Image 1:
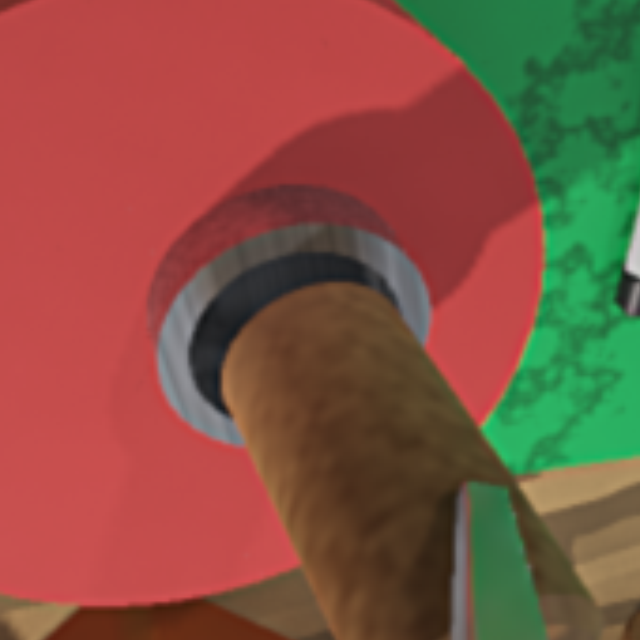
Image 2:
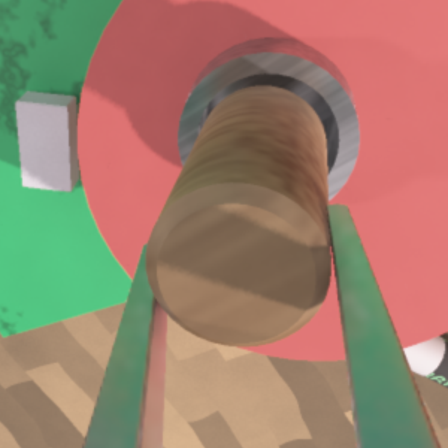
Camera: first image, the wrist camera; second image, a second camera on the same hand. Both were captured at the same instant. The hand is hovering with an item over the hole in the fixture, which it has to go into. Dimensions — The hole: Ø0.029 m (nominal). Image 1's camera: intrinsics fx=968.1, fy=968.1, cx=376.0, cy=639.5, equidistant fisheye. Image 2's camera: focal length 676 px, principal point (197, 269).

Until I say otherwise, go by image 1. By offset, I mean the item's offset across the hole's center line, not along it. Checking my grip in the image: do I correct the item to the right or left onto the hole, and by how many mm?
Left, 1.1 mm

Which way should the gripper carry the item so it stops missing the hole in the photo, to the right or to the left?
It should carry it to the left.

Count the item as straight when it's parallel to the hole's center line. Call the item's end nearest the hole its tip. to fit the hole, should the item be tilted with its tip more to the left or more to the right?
right

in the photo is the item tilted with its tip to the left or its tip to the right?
left

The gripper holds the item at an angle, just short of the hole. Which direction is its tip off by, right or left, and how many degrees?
Left, 5 degrees

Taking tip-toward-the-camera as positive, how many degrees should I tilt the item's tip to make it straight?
-2 degrees

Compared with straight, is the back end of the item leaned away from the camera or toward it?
Away from the camera

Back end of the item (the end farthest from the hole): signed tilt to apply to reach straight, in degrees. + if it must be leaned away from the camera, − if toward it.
-2°
